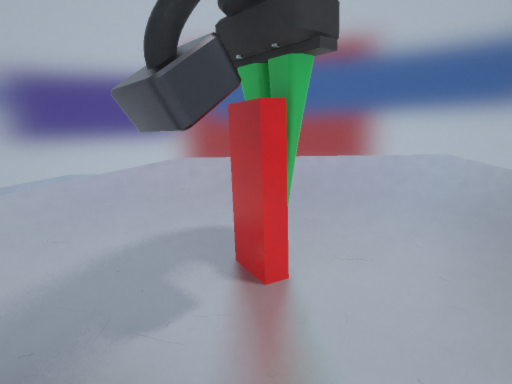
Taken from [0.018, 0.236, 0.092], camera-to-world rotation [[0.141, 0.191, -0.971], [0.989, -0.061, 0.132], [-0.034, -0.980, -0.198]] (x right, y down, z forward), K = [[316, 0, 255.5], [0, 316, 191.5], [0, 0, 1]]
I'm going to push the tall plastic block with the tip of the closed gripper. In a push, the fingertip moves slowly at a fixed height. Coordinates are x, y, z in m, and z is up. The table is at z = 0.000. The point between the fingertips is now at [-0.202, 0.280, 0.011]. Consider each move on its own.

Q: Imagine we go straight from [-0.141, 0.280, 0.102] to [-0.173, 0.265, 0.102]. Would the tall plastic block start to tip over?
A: Yes

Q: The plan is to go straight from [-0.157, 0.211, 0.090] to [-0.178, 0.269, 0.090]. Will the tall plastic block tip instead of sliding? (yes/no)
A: yes
